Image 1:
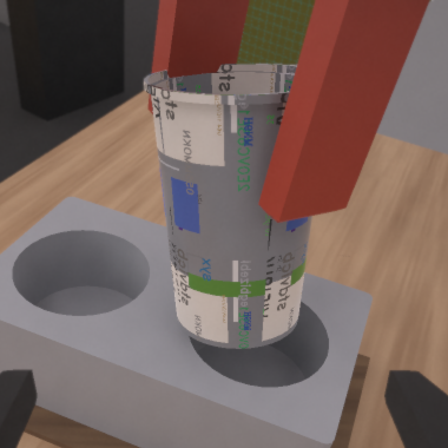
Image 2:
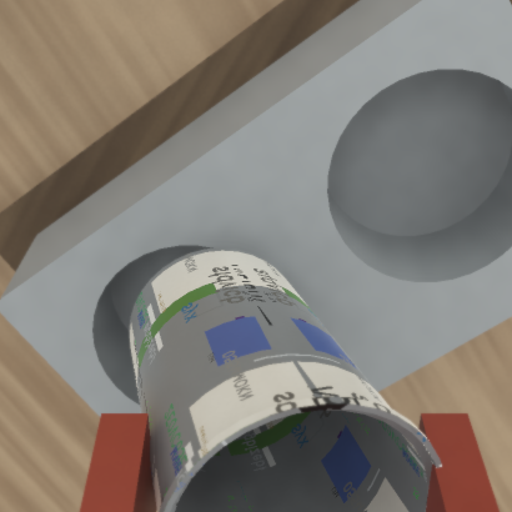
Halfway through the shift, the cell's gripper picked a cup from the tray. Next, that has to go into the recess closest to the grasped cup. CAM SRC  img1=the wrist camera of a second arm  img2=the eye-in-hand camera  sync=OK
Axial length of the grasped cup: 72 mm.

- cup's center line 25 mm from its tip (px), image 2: (239, 382)
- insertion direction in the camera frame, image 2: [0.00, -0.51, 0.86]
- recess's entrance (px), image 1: (258, 331)
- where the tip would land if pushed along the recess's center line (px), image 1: (234, 326)
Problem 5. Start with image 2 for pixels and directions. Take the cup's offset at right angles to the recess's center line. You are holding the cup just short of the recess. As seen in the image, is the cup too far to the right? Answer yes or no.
Yes
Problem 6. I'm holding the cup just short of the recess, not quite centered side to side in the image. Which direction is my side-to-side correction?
Leftward.
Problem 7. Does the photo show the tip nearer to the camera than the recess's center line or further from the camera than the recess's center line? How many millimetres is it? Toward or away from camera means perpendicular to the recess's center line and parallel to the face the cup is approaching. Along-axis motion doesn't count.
6.6 mm nearer
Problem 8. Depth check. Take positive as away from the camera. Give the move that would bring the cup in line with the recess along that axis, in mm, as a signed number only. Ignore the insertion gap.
+6.6
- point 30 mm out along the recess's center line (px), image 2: (184, 405)
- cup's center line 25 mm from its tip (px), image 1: (238, 245)
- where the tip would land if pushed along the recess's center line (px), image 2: (215, 316)
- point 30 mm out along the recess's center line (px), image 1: (276, 262)
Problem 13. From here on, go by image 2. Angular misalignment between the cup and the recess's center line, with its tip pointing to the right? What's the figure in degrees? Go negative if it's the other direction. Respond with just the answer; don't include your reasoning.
-14
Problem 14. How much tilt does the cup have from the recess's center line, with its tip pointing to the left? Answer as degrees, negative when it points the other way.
14
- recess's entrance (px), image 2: (192, 337)
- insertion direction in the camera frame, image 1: [-0.12, 0.69, 0.71]
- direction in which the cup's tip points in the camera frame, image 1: [0.01, 0.83, 0.56]
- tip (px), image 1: (237, 314)
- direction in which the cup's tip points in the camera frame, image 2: [-0.24, -0.50, 0.83]
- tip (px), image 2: (214, 327)
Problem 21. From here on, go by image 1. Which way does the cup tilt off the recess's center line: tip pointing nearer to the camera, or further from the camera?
nearer
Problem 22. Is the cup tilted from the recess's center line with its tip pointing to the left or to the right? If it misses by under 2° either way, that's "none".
right
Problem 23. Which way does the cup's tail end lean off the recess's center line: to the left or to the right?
left
